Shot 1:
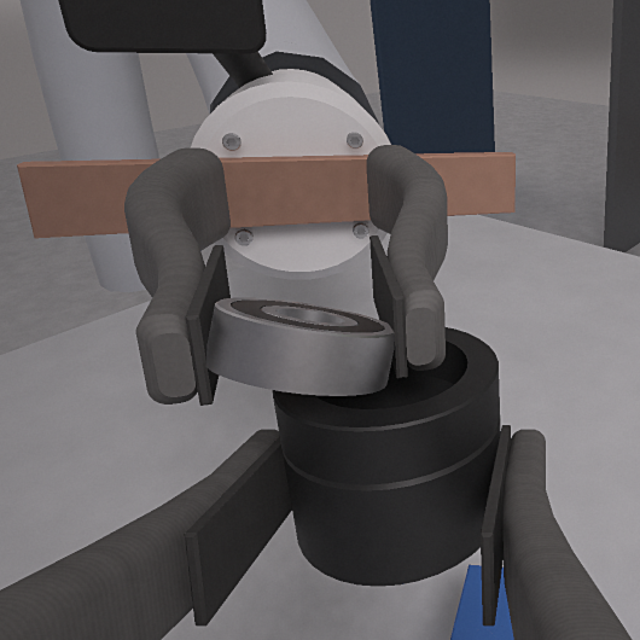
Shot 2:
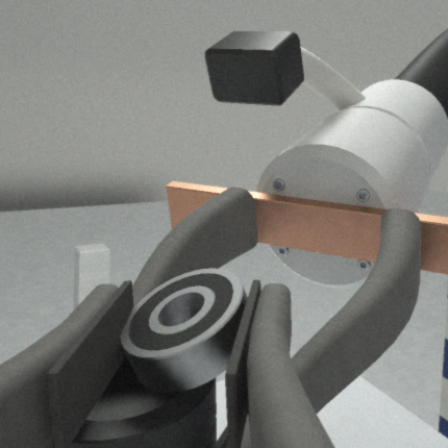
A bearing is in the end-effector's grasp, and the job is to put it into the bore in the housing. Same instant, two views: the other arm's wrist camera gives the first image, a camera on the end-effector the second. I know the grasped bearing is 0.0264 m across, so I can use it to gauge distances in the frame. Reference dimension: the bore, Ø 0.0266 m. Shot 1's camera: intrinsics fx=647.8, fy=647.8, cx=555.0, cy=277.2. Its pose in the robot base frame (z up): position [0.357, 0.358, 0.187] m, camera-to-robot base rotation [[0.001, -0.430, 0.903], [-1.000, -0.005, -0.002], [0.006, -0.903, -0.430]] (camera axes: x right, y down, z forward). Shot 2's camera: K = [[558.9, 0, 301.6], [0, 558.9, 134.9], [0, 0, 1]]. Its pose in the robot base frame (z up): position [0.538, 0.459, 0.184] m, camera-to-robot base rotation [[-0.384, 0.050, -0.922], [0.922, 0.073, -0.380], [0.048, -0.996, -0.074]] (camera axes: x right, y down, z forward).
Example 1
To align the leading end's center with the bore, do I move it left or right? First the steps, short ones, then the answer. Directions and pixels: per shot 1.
Leading end at (299, 370), bore at (389, 367)
Gap along the axis ≈ 5.0 mm
Pushed straight in, it lands at (304, 399)
Its miss has a component of 88.3 px left
Scale that way ≈ 6.45 px/mm
Offset = 88.3 / 6.45 = 13.7 mm
=> right
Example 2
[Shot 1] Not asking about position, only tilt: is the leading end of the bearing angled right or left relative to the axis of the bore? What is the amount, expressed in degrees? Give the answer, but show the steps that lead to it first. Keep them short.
Leading end at (299, 370)
10 mm back along its center line: (312, 307)
If it were straight, that would be at (290, 310)
The difference has a component of 21.3 px right
At about 7.13 px/mm, that's 21.3 / 7.13 = 3.0 mm
Its tail end leans asin(3.0 / 10) = 17° that way, so its leading end points left
=> left, 17 degrees
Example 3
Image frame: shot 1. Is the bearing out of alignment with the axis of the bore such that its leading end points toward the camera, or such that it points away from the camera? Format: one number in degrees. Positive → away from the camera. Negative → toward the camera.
-13
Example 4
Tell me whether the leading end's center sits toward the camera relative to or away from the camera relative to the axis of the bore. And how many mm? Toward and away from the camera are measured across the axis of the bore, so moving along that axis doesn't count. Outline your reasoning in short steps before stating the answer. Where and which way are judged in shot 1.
Shot 1: leading end at (299, 370), bore at (389, 367)
Shot 2: leading end at (196, 340), bore at (122, 377)
Let g be the gap along the axis, d the offset away from shot 1's camera, and s the offset to the right in shot 1
s ≈ -13.7 mm
In shot 1 it looks 1.3 mm out along the axis: 0.89 g + 0.45 d + 0.03 s = 1.3
In shot 2 it looks 4.6 mm out along the axis: 0.85 g - 0.49 d + 0.19 s = 4.6
Solving: g = 5.0 mm, d = -6.1 mm
=> toward, 6.1 mm
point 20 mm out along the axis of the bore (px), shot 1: (378, 256)
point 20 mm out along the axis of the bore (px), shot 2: (119, 283)
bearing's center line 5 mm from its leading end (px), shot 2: (187, 322)
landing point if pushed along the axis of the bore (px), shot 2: (196, 362)
